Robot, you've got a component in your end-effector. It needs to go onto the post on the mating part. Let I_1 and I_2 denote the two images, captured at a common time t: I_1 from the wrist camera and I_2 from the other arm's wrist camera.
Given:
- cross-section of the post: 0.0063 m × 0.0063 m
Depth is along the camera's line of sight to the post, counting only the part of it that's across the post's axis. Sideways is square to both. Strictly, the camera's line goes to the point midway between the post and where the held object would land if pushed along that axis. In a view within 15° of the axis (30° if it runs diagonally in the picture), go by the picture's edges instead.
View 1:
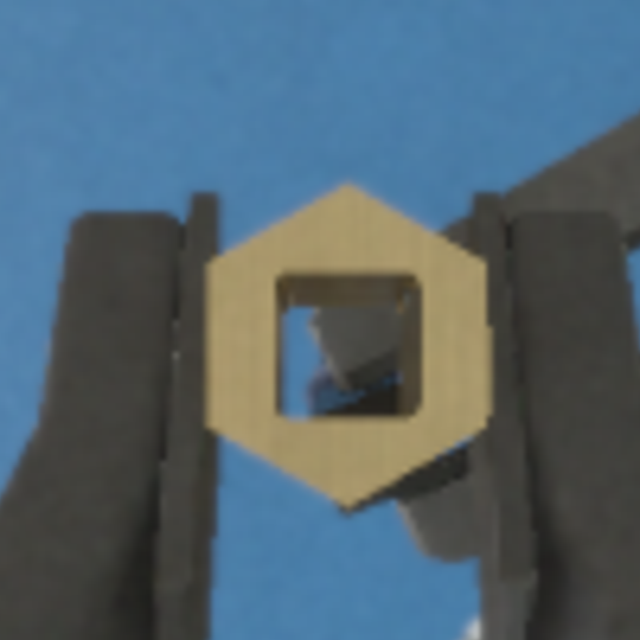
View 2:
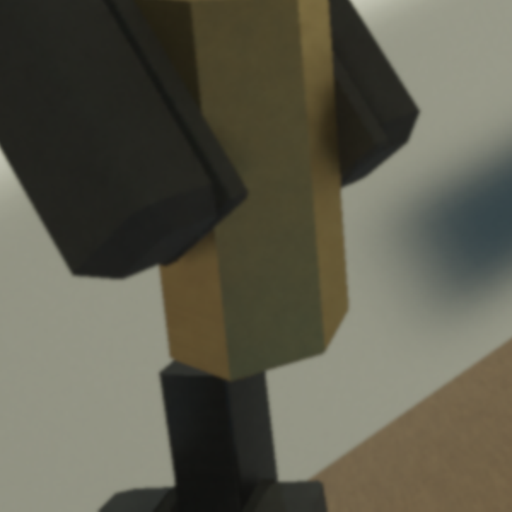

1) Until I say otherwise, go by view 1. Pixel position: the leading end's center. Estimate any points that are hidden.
(343, 363)
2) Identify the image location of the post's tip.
(371, 450)
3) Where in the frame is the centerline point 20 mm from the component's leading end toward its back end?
(345, 353)
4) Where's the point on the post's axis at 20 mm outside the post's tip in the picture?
(375, 468)
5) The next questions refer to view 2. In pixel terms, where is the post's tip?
(212, 355)
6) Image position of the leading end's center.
(264, 335)
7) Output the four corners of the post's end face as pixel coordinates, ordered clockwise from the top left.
(156, 374), (199, 337), (263, 338), (225, 375)
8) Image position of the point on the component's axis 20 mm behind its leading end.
(245, 124)
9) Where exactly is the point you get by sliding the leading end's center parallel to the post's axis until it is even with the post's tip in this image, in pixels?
(267, 358)
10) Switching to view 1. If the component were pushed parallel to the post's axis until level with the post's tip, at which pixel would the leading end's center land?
(343, 363)
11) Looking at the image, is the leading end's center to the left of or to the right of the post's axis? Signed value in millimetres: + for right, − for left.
-1.7
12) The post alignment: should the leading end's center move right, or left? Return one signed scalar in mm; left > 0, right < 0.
-1.7
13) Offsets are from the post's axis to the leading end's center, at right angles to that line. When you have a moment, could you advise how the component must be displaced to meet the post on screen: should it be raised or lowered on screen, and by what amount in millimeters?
Lowered, 5.2 mm
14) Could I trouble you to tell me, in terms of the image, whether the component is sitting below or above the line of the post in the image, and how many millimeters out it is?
Above, 5.2 mm
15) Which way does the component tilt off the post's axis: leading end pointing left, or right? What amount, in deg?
0 deg
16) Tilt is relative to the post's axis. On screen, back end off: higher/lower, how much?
Higher, 2°
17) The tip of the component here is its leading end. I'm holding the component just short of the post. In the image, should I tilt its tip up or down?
Up
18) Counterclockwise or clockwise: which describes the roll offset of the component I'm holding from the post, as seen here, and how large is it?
Clockwise, 21°.
